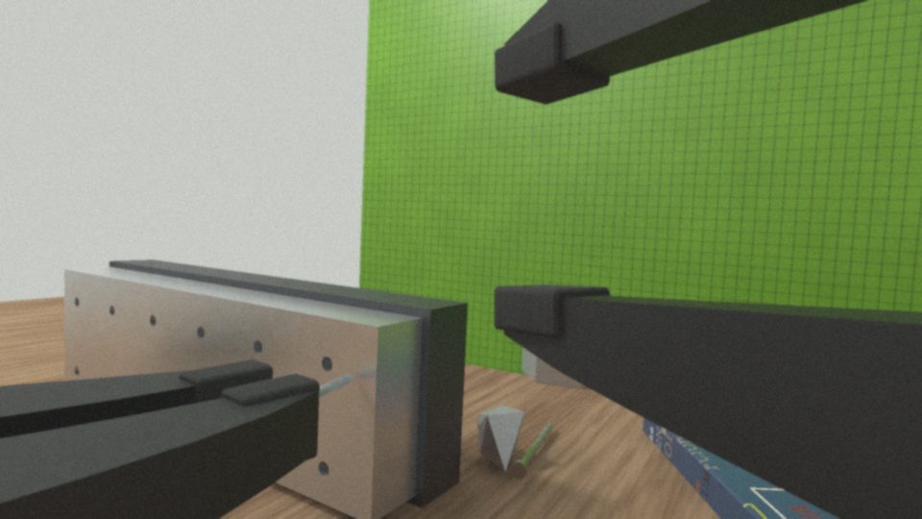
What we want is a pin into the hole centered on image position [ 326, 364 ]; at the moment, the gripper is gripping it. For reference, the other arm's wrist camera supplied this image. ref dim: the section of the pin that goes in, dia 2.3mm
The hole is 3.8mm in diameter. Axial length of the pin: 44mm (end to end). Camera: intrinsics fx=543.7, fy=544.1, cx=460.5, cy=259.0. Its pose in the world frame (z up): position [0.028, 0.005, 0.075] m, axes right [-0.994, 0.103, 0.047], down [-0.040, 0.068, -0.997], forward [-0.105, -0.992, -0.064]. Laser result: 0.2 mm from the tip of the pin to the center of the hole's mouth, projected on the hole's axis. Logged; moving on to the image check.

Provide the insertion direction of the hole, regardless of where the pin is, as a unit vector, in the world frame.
[-0.62, -0.78, 0.00]
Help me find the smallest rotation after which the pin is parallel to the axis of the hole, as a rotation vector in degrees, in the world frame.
[0, 0, -11]
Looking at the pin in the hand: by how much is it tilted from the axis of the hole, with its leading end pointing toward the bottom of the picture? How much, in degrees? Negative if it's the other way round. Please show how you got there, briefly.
Leading end at (354, 376)
10 mm back along its center line: (330, 387)
If it were straight, that would be at (323, 385)
The difference has a component of 3.6 px toward the bottom of the picture
At about 4.52 px/mm, that's 3.6 / 4.52 = 0.8 mm
Its back end leans asin(0.8 / 10) = 5° that way, so its leading end points toward the top of the picture
=> -5
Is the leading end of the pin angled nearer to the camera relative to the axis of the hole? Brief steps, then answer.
Leading end at (354, 376)
10 mm back along its center line: (330, 387)
If it were straight, that would be at (323, 385)
The difference has a component of 5.5 px nearer to the camera
At about 3.1 px/mm, that's 5.5 / 3.1 = 1.8 mm
Its back end leans asin(1.8 / 10) = 10° that way, so its leading end points further from the camera
=> no
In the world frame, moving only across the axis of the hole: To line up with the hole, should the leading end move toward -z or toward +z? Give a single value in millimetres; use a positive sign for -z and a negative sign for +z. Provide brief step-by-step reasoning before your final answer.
Move toward the bottom of the picture ≈ -4.6 mm, along [-0.29, 0.23, -0.93]
Move further from the camera ≈ 8.6 mm, along [0.73, -0.58, -0.37]
z: -4.6 × -0.93 + 8.6 × -0.37 = 1.1 mm
=> -1.1
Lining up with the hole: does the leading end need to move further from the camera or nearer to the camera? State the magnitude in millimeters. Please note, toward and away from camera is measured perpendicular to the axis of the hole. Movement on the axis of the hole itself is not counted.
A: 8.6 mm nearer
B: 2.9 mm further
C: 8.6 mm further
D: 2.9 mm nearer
C
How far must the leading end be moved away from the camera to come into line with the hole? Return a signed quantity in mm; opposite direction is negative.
8.6
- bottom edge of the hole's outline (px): (328, 371)
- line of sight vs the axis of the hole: 48 degrees
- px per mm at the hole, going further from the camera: 2.8
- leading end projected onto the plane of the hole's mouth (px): (355, 375)
